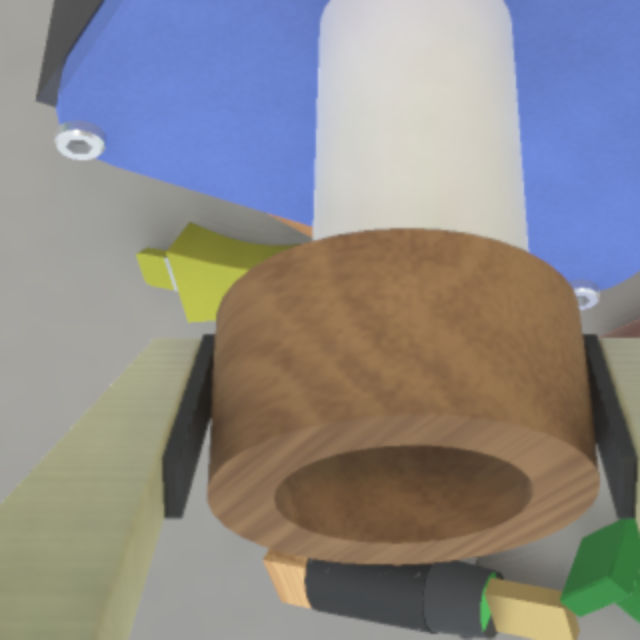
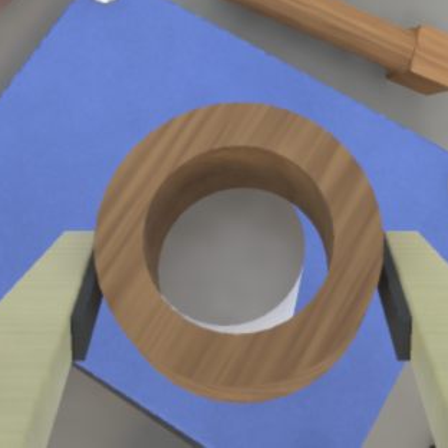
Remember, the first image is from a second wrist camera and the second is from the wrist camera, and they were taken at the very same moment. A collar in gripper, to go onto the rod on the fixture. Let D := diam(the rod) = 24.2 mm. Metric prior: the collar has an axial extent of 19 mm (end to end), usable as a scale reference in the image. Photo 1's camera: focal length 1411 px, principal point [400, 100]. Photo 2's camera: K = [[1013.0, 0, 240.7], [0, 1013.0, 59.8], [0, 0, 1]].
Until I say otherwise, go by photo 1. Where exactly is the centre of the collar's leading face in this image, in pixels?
[398, 322]
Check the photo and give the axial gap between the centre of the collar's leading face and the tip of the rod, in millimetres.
2
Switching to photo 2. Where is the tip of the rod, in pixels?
[225, 244]
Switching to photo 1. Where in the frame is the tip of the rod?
[421, 326]
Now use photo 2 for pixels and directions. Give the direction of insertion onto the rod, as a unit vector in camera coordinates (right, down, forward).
[0.01, 0.41, 0.91]
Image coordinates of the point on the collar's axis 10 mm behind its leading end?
[240, 252]
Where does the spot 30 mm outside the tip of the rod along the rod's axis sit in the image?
[219, 184]
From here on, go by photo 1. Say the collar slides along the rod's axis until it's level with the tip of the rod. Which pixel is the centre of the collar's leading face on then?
[397, 308]
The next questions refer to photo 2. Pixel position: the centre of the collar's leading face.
[242, 269]
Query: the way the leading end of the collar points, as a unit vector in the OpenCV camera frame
[0.03, 0.42, 0.91]
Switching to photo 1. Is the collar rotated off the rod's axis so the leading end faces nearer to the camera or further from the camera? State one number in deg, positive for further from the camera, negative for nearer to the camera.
0
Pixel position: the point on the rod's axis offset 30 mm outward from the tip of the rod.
[427, 608]
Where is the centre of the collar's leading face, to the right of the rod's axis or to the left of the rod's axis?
Left
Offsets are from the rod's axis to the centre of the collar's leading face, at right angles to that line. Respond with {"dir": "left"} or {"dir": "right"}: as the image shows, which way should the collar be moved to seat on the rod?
{"dir": "right"}
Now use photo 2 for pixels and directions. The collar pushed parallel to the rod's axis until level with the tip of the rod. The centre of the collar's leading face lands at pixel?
[242, 271]
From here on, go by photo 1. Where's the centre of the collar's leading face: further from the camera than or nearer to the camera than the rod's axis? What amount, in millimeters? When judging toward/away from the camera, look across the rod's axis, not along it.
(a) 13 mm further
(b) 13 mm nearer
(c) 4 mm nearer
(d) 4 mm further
c
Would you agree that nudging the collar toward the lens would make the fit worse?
Yes
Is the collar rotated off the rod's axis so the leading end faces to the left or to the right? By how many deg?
1 degree left
